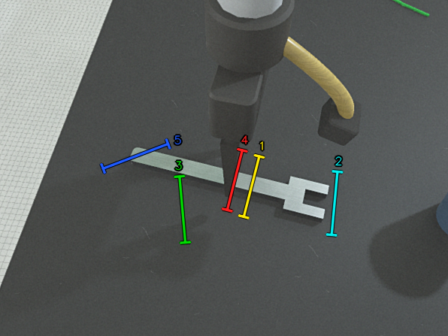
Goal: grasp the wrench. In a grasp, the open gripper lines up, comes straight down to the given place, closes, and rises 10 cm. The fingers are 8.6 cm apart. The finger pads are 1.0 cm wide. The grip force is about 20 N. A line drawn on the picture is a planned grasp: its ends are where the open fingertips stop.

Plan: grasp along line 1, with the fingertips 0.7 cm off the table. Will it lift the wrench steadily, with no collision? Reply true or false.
true
